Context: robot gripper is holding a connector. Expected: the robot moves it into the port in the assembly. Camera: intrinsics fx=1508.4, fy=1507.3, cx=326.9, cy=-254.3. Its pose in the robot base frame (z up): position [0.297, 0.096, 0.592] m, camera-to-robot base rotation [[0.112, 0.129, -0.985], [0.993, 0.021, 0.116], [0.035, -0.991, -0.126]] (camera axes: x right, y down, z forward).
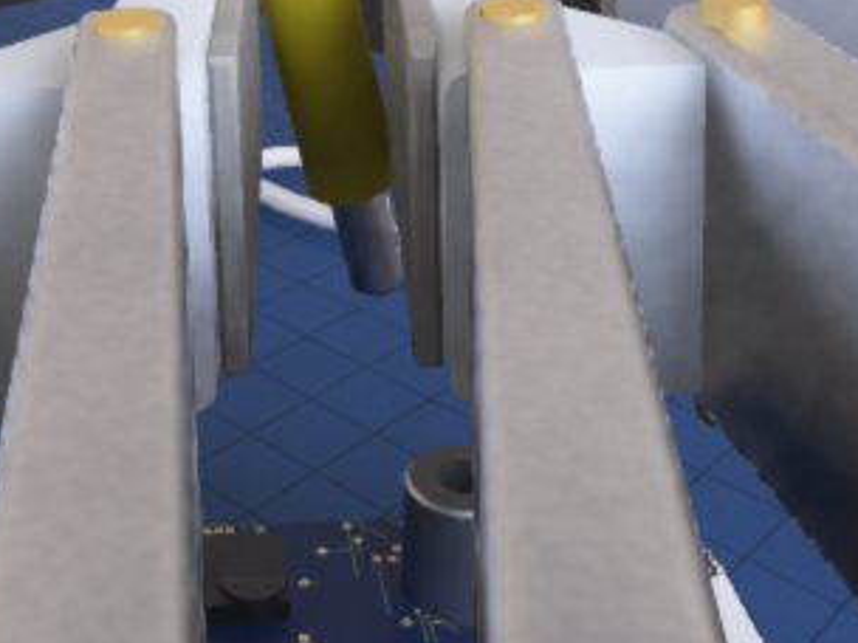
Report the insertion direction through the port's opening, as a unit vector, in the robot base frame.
[0.00, 0.00, -1.00]
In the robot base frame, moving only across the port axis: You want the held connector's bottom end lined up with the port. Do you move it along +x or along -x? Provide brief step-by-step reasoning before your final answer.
Move right ≈ 9.1 mm, along [0.20, 0.98, 0.00]
Move to the far side ≈ 9.4 mm, along [-0.98, 0.20, 0.00]
x: 9.1 × 0.2 + 9.4 × -0.98 = -7.4 mm
Final answer: -x
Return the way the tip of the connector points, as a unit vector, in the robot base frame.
[-0.04, 0.27, -0.96]
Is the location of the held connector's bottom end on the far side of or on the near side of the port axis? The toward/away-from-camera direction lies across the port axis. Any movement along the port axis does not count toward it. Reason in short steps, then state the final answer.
Tip at (380, 284), port at (464, 477)
Gap along the axis ≈ 24.9 mm
Pushed straight in, it lands at (370, 527)
Its miss has a component of 58.4 px to the near side
Scale that way ≈ 6.19 px/mm
Offset = 58.4 / 6.19 = 9.4 mm
Final answer: near side
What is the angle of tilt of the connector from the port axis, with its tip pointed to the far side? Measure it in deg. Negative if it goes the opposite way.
5
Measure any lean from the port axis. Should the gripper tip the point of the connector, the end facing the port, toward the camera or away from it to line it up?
Toward the camera
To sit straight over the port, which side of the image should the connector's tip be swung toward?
Left
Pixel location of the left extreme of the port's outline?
(436, 474)
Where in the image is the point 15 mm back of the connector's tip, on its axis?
(344, 141)
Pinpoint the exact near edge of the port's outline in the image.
(464, 494)
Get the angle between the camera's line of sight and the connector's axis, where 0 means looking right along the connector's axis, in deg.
59
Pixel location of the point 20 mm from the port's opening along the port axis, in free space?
(473, 292)
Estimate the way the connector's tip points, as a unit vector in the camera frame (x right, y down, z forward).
[0.23, 0.95, 0.19]
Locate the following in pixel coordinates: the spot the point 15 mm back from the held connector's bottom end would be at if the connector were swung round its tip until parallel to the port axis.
(386, 133)
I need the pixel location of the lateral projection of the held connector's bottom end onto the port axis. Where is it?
(475, 246)
